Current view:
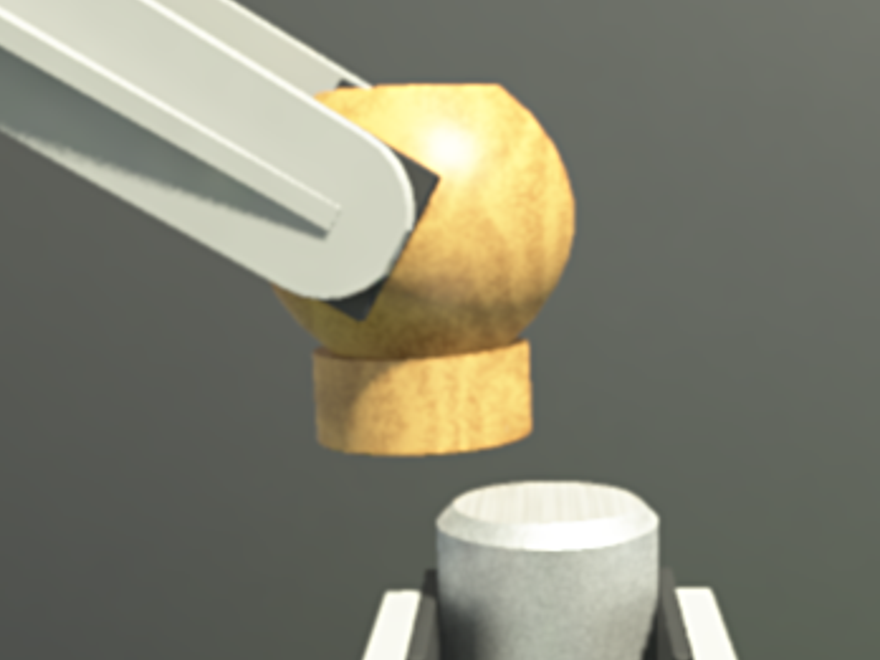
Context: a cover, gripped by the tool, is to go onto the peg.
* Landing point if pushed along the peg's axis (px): [424, 438]
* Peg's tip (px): [547, 502]

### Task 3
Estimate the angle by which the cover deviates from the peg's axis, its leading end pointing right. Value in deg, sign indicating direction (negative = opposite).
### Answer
1.3

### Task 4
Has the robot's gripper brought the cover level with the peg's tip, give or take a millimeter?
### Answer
Yes
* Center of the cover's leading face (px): [424, 434]
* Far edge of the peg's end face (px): [543, 482]
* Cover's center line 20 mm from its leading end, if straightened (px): [421, 291]

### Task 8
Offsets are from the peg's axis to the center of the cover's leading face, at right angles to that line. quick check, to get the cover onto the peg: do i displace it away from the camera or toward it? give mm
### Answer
toward the camera, 40.5 mm
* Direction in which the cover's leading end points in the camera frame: [0.04, 0.99, 0.16]
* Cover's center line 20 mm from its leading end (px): [417, 291]
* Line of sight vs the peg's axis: 76.7°
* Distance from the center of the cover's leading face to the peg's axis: 43.2 mm
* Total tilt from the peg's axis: 1.3°
